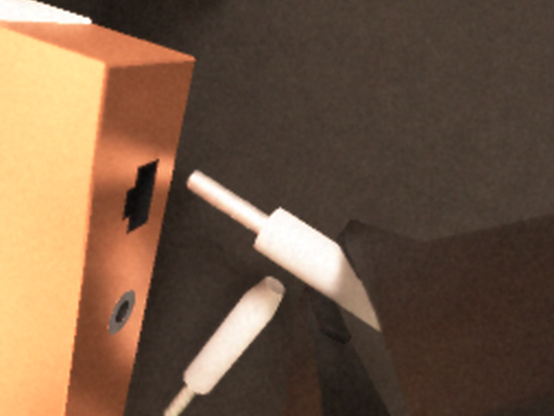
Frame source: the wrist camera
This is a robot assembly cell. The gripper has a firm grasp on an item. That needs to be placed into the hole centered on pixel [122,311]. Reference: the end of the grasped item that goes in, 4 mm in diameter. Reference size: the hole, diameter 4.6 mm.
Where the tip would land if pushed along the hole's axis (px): [184, 175]

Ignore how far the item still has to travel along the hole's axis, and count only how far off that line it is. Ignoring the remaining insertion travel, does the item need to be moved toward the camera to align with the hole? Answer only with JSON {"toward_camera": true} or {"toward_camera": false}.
{"toward_camera": true}
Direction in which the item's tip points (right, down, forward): [-0.81, -0.56, 0.20]
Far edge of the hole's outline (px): [127, 312]
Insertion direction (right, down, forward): [-0.90, -0.38, 0.22]
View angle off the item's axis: 69 degrees
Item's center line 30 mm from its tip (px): [322, 264]
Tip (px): [191, 178]

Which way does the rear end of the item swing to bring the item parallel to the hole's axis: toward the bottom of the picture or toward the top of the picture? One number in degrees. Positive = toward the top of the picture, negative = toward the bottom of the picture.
+11

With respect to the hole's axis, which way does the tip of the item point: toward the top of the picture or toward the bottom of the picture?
Up
